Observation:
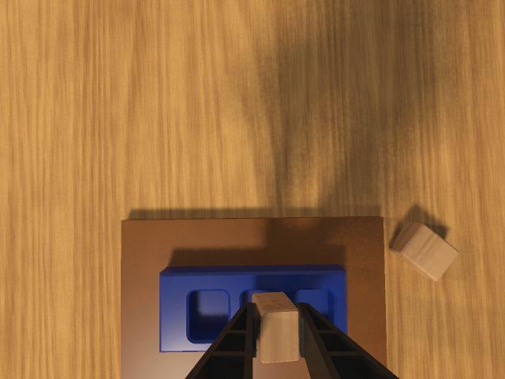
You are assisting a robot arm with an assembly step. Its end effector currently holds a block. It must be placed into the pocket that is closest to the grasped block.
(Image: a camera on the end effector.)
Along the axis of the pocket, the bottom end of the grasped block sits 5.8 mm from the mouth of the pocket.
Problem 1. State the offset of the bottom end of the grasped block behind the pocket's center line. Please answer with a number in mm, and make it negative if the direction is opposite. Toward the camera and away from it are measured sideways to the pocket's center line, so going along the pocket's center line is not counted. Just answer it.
-2.9

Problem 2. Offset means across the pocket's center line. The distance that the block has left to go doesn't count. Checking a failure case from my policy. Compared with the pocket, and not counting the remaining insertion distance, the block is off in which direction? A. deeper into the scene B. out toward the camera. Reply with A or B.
B

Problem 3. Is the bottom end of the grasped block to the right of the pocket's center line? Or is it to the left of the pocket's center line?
right

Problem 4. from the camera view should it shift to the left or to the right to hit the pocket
to the left

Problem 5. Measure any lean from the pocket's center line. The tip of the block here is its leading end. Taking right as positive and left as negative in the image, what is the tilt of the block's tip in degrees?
-9°

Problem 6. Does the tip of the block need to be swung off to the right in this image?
Yes.

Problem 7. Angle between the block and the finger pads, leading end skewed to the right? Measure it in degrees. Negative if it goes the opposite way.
-8
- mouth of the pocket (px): [261, 315]
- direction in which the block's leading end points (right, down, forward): [-0.15, 0.05, 0.99]
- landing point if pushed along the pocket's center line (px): [267, 309]
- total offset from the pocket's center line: 4.6 mm
